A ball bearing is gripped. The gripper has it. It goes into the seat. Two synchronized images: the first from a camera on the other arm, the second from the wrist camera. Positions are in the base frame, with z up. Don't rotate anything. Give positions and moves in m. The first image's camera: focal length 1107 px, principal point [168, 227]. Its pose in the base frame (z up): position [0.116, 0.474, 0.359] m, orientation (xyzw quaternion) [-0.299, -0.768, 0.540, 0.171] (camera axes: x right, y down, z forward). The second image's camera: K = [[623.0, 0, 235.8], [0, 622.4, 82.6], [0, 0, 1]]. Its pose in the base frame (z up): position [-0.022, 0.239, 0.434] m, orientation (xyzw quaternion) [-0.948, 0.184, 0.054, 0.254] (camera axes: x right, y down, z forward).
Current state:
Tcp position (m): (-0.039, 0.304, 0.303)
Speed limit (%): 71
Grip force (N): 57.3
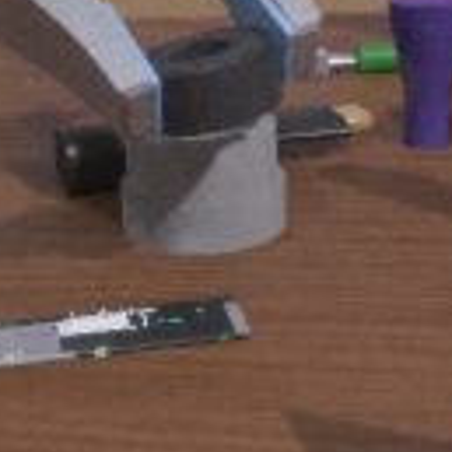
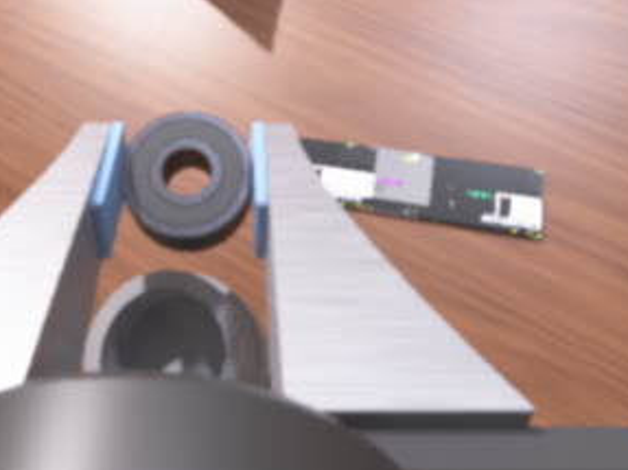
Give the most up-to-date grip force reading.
57.3 N
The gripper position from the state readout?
(-0.039, 0.304, 0.303)
